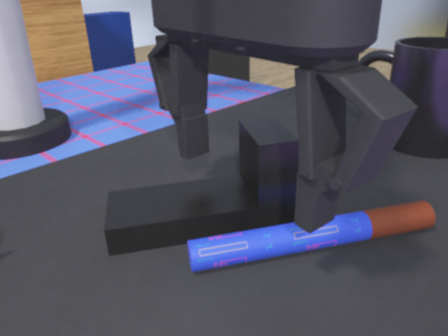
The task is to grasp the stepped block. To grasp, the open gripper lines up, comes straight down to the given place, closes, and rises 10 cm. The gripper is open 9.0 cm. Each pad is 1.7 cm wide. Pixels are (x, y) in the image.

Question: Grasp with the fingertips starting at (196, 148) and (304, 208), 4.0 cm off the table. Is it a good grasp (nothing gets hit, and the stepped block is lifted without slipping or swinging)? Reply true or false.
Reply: false
